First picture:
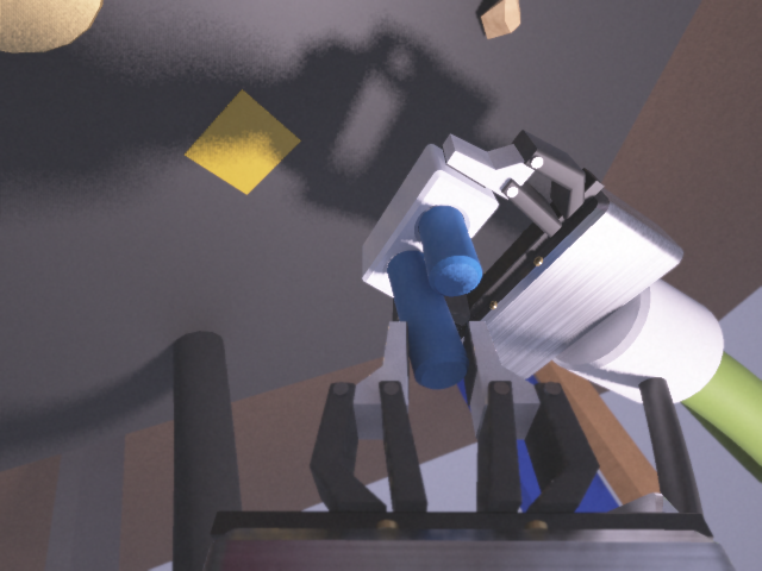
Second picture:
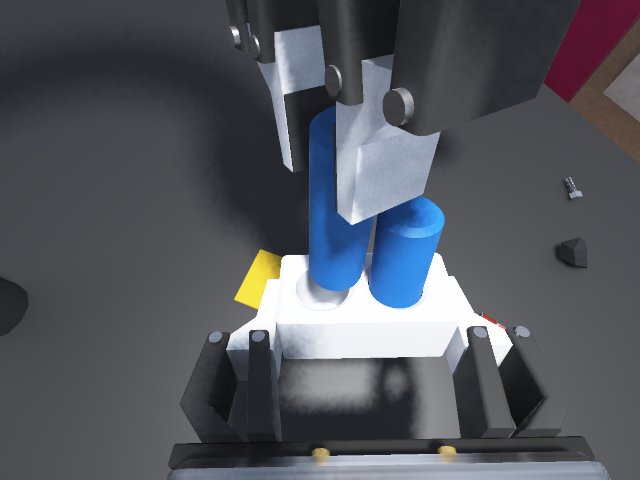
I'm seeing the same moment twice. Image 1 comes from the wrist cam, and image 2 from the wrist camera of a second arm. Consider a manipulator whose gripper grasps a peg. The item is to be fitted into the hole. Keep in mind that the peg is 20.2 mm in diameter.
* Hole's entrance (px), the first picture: (408, 271)
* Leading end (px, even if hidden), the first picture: (407, 265)
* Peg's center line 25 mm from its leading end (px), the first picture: (419, 302)
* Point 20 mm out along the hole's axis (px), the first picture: (412, 300)
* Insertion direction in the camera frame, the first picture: [-0.05, -0.67, 0.74]
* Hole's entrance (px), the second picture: (322, 283)
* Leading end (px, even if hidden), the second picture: (335, 270)
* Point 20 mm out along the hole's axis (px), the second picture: (321, 246)
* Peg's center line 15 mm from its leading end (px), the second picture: (338, 246)
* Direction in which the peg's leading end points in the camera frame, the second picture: [-0.05, 0.63, 0.78]
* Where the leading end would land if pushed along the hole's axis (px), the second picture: (335, 275)
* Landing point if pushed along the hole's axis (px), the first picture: (407, 261)
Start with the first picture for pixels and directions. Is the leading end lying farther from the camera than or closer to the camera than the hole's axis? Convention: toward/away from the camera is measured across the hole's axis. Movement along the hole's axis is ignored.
Closer
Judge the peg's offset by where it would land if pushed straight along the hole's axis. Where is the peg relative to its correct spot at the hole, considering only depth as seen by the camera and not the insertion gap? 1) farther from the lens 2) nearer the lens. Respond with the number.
2
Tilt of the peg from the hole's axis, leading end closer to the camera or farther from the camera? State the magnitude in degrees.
1 degree closer
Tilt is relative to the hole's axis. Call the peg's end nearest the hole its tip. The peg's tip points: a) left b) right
a
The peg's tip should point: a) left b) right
b
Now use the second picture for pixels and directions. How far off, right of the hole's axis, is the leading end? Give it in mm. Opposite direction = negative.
5
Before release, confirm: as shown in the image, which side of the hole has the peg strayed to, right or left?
Right
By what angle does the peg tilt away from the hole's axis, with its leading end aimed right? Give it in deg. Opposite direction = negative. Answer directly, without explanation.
-3
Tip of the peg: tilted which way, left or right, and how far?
3° to the left
